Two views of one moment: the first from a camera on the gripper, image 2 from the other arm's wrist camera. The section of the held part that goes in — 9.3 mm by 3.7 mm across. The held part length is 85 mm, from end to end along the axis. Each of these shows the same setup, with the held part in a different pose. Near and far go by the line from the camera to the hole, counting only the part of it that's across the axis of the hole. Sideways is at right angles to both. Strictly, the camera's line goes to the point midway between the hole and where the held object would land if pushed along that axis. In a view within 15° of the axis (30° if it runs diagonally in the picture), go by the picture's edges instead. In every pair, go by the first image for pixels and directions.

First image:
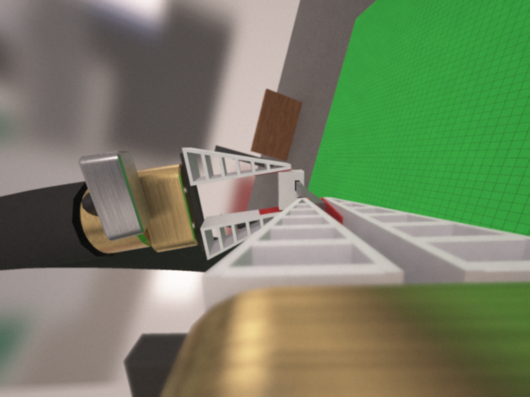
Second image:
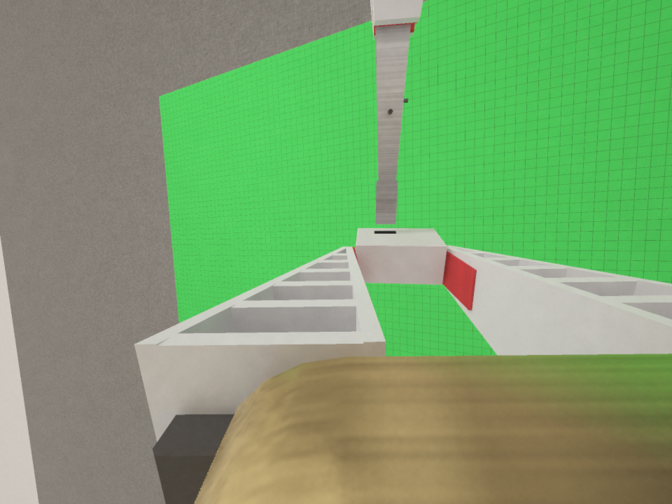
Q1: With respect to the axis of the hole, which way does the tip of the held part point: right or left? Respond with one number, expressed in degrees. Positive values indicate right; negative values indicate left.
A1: 0

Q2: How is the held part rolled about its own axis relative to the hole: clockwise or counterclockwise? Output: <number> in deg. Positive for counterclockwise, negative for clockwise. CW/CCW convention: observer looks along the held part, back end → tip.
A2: 0

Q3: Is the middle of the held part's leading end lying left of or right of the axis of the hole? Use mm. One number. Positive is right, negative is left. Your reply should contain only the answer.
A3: 0.0

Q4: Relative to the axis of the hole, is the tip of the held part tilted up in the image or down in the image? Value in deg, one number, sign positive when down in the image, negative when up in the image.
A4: 0

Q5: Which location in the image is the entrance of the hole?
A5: (297, 185)

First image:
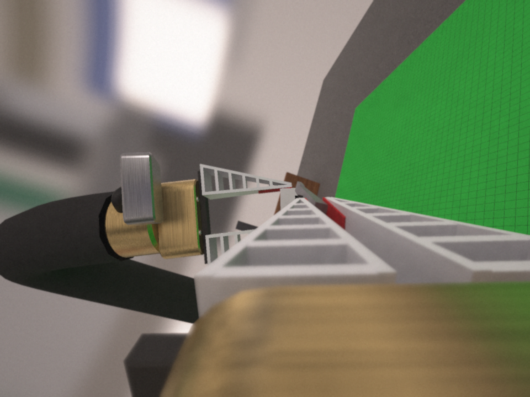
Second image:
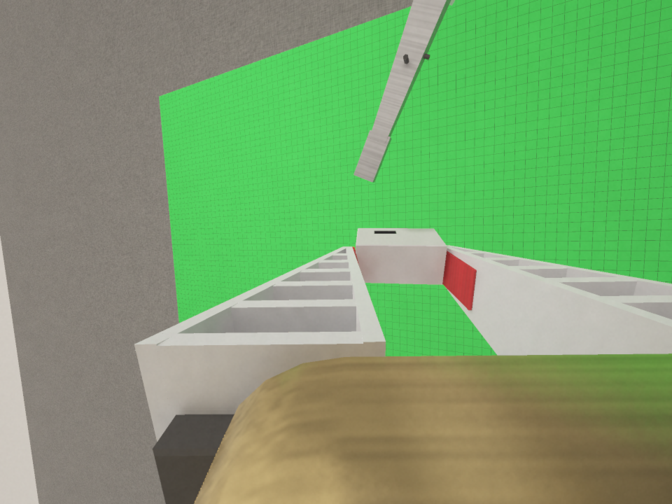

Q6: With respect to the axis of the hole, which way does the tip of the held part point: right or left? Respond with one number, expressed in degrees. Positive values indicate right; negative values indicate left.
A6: -5

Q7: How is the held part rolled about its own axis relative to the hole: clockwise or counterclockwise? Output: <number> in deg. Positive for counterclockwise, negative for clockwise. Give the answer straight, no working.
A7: -16

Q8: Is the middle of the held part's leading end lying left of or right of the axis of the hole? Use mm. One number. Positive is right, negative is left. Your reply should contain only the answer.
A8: 0.0

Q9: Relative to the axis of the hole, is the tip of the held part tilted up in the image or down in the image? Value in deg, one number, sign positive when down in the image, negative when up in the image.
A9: -21

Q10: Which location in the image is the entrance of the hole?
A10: (297, 200)

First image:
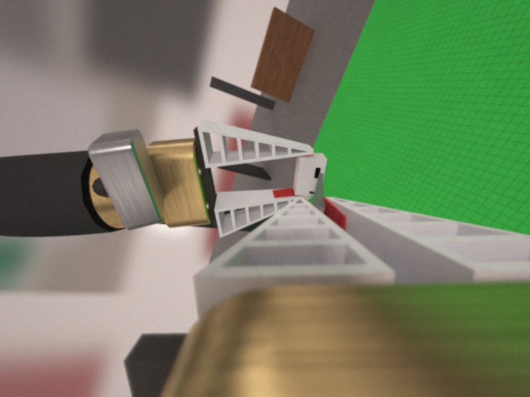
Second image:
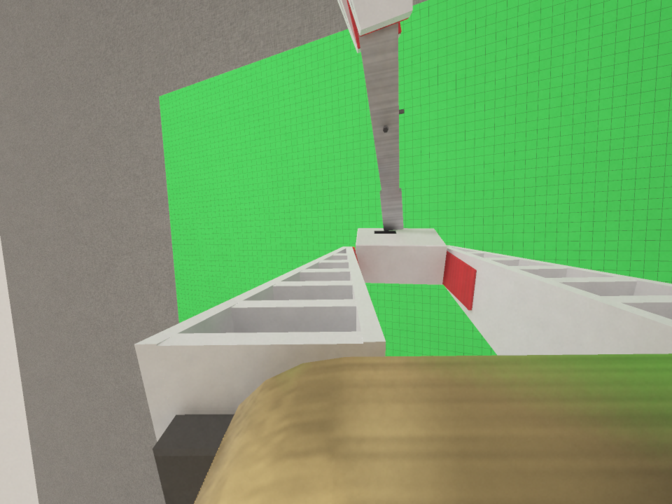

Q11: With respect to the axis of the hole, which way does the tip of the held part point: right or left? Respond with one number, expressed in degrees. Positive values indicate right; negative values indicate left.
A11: 8

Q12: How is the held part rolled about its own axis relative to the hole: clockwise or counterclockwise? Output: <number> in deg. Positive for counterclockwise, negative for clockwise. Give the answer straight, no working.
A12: -4

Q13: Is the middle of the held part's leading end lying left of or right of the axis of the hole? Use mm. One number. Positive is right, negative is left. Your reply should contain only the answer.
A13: 0.2

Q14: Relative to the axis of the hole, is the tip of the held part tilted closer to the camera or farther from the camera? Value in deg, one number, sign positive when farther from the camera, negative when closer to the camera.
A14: 14

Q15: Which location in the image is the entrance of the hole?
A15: (317, 173)

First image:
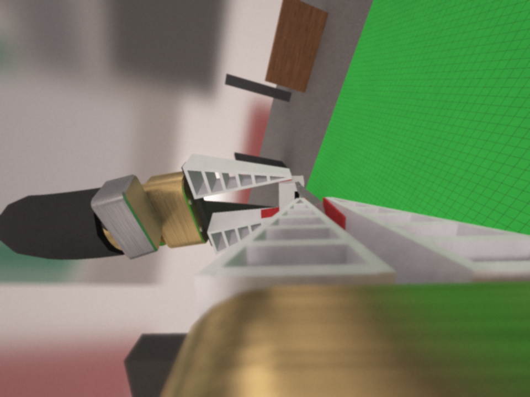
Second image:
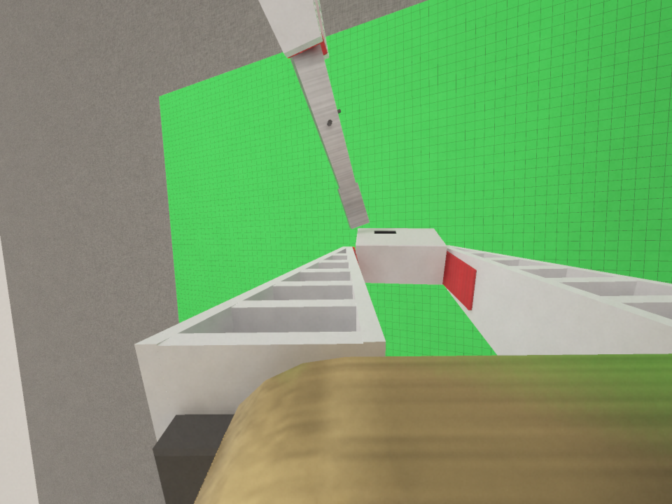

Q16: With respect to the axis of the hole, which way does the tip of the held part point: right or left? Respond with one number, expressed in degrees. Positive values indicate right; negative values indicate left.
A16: -6

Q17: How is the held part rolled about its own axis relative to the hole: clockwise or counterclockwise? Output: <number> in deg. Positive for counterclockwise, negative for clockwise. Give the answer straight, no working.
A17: 17

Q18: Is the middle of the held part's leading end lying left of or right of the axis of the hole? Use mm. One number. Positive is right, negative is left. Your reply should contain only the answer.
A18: 1.7

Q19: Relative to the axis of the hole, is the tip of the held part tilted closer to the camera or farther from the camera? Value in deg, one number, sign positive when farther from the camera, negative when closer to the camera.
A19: 17

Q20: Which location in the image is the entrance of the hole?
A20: (296, 195)

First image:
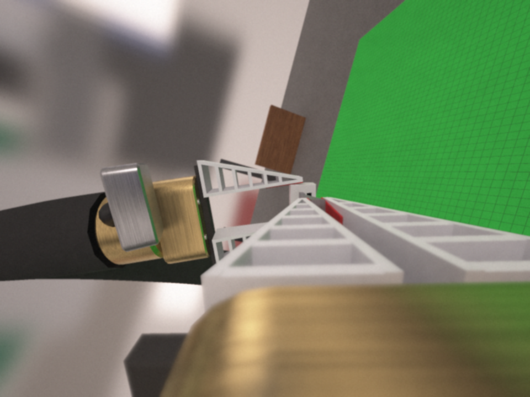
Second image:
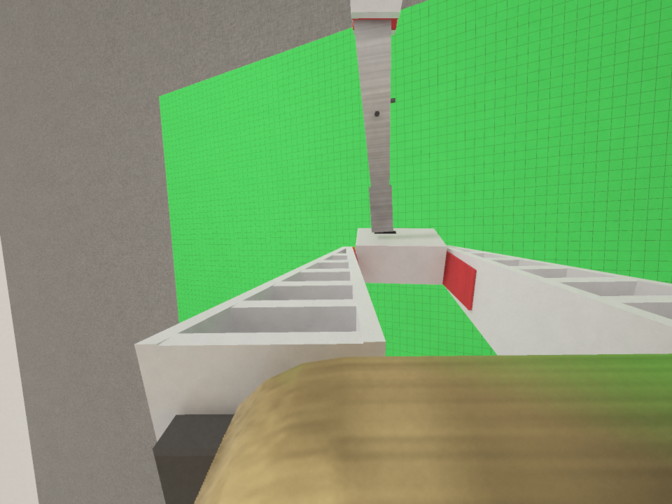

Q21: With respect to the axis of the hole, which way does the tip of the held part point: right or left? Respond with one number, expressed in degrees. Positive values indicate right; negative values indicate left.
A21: 1

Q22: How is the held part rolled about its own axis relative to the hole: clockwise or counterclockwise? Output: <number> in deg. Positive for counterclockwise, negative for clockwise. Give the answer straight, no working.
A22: 0

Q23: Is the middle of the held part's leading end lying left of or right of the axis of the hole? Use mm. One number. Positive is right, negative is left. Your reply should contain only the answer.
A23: -8.2

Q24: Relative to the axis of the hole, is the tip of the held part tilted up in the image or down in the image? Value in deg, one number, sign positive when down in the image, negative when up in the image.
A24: 4

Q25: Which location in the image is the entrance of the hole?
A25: (309, 198)
